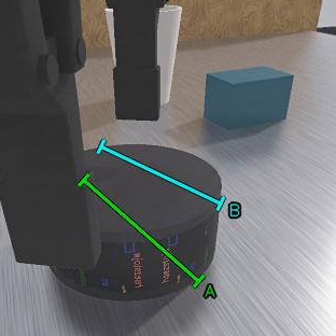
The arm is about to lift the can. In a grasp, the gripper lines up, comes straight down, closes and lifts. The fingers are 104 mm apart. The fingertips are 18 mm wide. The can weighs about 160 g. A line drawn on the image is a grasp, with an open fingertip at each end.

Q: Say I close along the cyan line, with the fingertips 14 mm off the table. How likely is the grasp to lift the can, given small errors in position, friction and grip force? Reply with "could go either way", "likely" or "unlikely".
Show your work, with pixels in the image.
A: Open fingertips: (101, 146) and (220, 203)
Way in: a finger hits the can at (212, 172).
Answer: unlikely
